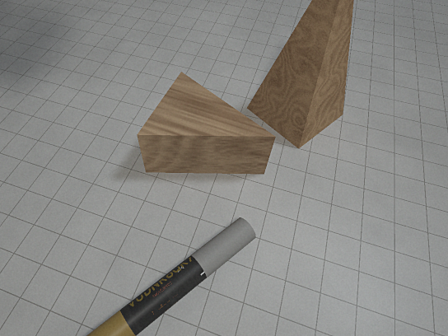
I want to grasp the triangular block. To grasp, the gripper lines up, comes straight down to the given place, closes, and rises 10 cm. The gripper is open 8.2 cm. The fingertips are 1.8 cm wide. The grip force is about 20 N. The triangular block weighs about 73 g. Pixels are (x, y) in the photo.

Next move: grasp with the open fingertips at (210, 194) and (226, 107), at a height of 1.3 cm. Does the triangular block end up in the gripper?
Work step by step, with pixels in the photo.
Way in: clear.
The fingers overlap it by 3.1 cm from their tips.
Width at the pads: 3.8 cm
Once gripped, the pads press on it about 20° from head-on.
Weight: about 73 g
Center of mass: (196, 132), 1.7 cm horizontally from the middle of where it's gripped
The pads can hold that.
Answer: Yes
